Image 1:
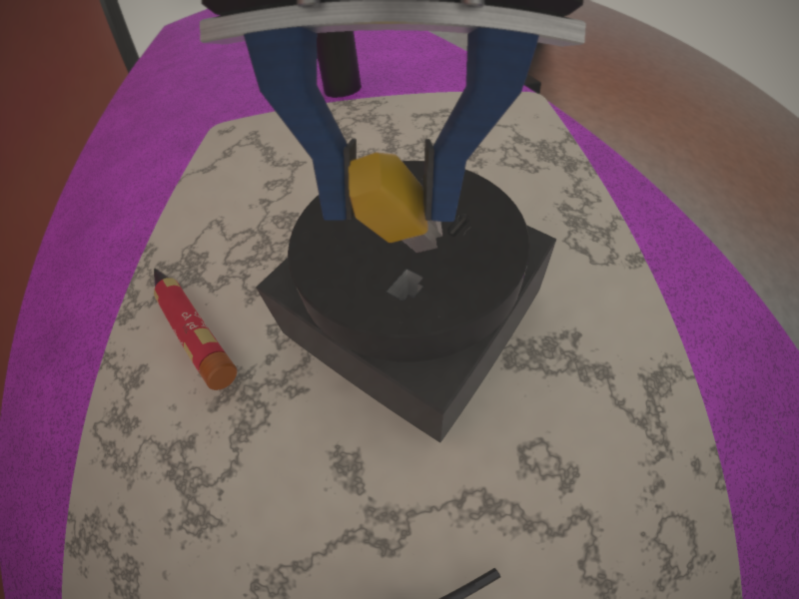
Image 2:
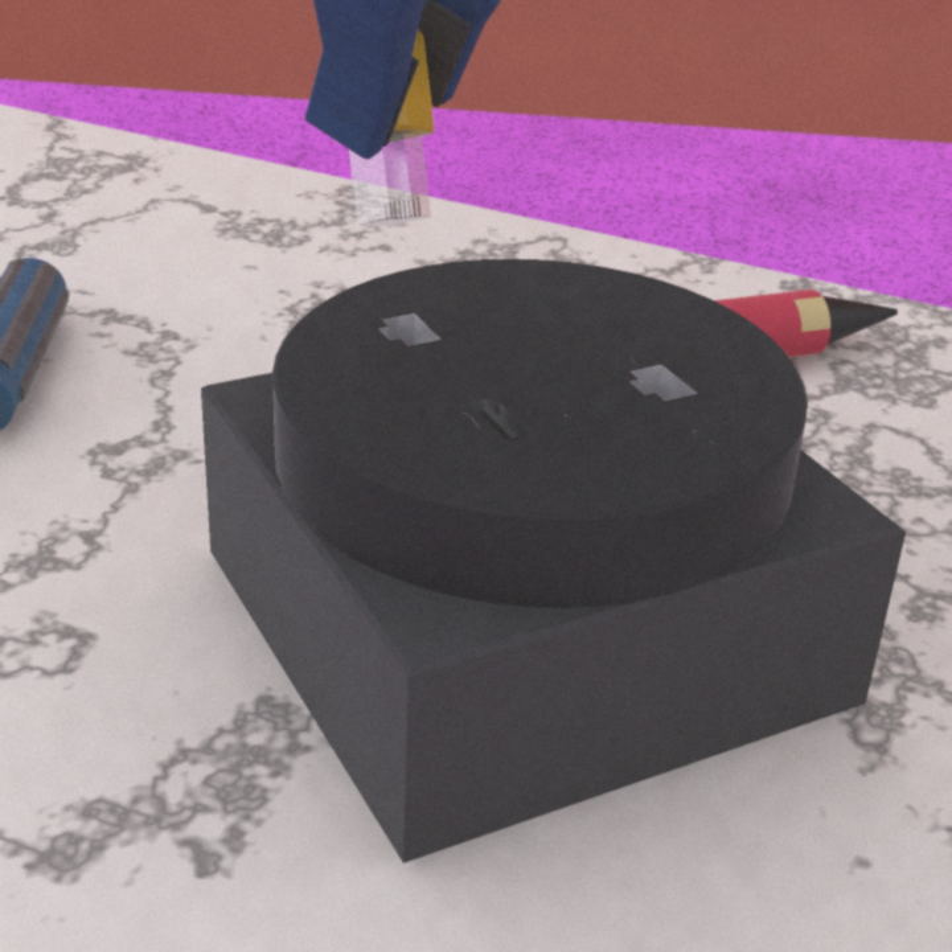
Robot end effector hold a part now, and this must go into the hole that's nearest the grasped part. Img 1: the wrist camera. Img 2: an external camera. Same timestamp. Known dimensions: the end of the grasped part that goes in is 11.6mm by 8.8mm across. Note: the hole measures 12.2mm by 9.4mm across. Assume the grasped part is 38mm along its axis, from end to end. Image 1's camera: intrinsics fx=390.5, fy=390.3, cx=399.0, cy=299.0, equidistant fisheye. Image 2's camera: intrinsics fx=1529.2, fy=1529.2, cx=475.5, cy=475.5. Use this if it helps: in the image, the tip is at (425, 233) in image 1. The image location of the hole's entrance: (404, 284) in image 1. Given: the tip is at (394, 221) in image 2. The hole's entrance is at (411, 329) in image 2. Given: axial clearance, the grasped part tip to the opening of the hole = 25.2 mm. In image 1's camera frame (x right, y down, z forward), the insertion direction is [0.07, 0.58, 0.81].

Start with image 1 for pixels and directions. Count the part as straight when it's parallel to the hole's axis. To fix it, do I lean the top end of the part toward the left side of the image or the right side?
Right side
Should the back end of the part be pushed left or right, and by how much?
Right, 21°
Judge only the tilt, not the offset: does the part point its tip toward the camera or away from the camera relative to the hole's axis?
Away
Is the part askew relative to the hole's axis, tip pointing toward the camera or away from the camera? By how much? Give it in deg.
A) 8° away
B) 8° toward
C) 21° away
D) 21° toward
C
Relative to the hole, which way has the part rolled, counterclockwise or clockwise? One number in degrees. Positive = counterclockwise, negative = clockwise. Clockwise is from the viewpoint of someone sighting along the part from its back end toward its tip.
36
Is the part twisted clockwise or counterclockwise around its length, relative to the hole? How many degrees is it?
Counterclockwise, 36°
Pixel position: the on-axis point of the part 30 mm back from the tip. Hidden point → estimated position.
(380, 189)
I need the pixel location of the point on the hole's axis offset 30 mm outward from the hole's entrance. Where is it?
(398, 223)
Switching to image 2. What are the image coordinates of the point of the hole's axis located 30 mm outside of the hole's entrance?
(414, 182)
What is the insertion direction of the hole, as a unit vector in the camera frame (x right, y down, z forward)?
[-0.04, 0.84, 0.53]
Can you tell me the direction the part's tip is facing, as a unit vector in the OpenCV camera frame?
[0.12, 0.99, 0.08]
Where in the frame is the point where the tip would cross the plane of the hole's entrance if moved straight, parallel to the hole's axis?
(392, 345)
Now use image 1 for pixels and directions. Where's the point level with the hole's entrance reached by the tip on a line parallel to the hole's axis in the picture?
(426, 283)
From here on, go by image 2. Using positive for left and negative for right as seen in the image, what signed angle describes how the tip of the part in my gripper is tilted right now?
-8°
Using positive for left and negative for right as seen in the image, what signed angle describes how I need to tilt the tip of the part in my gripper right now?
8°
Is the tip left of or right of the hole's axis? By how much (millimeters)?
Left, 3.5 mm
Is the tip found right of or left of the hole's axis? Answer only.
Left
